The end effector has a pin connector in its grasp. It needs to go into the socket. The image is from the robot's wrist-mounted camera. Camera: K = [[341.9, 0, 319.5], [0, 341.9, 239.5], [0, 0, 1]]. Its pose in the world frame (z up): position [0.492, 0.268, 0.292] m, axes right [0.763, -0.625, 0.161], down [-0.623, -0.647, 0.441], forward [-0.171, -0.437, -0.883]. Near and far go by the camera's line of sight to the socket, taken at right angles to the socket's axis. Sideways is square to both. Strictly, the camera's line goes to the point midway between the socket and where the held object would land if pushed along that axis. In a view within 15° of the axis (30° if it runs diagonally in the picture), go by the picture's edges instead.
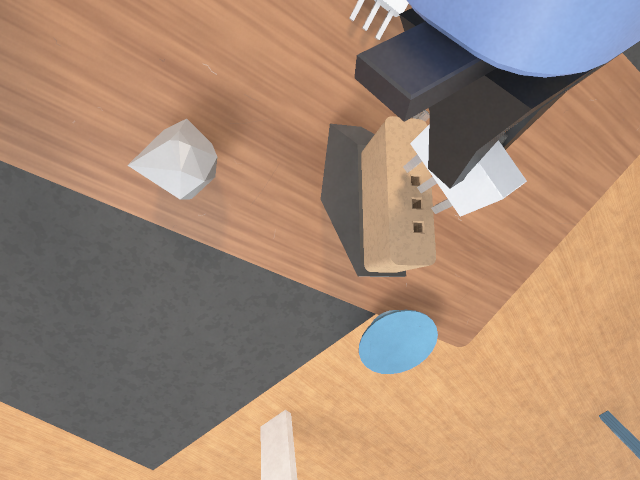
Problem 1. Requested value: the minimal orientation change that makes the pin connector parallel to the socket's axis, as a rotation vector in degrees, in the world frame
[0, 0, 0]
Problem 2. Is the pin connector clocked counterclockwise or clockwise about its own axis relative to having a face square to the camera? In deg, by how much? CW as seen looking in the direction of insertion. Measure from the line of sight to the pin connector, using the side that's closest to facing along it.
0°
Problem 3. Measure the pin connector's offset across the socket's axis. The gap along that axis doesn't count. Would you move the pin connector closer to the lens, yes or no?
Yes
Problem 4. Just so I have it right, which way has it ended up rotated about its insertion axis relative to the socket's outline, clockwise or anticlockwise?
Anticlockwise
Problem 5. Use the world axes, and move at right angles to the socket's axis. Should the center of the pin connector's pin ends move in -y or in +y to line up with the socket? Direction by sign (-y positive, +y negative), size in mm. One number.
3.3
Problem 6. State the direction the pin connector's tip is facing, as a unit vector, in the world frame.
[-0.43, -0.41, -0.80]
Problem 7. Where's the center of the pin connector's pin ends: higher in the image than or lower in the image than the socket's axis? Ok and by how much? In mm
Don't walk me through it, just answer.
Higher, 4.9 mm
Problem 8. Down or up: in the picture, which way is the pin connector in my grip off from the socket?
up
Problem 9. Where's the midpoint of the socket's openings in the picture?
(417, 203)
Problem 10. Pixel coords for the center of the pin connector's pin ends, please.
(421, 188)
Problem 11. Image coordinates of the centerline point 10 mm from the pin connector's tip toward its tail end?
(432, 181)
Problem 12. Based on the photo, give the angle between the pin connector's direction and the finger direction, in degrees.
20°
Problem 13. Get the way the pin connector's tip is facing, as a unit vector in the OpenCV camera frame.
[-0.20, 0.18, 0.96]
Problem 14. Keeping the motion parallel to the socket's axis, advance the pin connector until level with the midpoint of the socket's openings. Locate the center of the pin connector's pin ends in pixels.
(416, 191)
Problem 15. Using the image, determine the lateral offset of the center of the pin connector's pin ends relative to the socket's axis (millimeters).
5.9 mm
